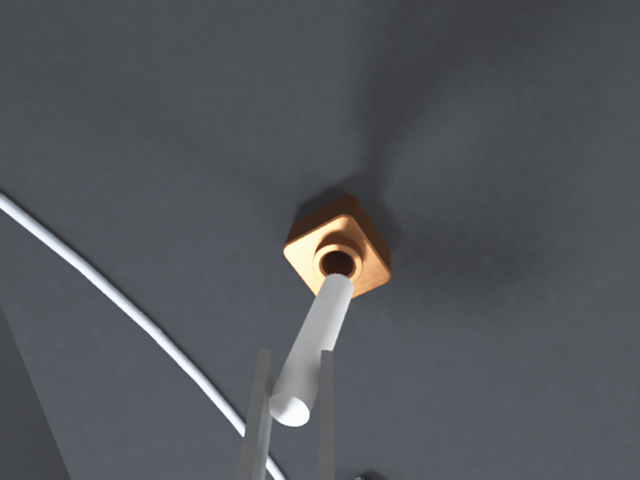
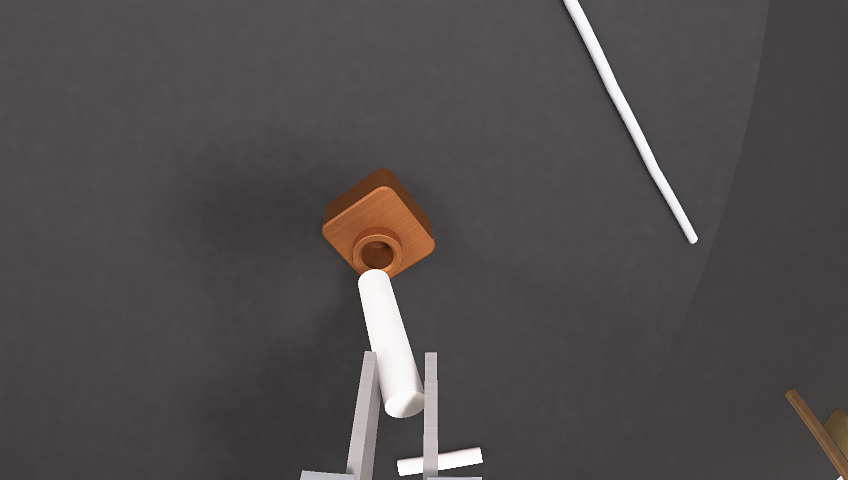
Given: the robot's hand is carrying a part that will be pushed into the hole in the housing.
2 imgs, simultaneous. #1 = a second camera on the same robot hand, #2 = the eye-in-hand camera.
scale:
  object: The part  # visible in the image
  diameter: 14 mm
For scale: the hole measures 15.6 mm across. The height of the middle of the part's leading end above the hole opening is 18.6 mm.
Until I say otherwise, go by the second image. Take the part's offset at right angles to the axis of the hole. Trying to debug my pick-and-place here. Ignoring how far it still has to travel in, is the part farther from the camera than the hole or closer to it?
Farther
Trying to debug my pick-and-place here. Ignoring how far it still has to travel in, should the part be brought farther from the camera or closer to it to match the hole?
Closer
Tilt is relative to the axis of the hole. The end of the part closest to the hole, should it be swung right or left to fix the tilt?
It should be swung right.
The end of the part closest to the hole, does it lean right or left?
It leans left.
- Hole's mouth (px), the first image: x=337, y=266
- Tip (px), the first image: x=337, y=287
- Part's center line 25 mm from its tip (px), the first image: x=323, y=322
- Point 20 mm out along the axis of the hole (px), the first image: x=333, y=290
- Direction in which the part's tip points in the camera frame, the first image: [0.26, -0.46, 0.85]
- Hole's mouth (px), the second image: x=377, y=257
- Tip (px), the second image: x=373, y=282
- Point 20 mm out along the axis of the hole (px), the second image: x=378, y=282
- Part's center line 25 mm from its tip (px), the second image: x=383, y=318
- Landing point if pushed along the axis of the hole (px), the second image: x=373, y=259
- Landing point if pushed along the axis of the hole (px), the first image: x=341, y=264
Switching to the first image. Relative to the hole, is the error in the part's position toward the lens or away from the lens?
Toward the lens
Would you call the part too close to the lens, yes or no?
Yes
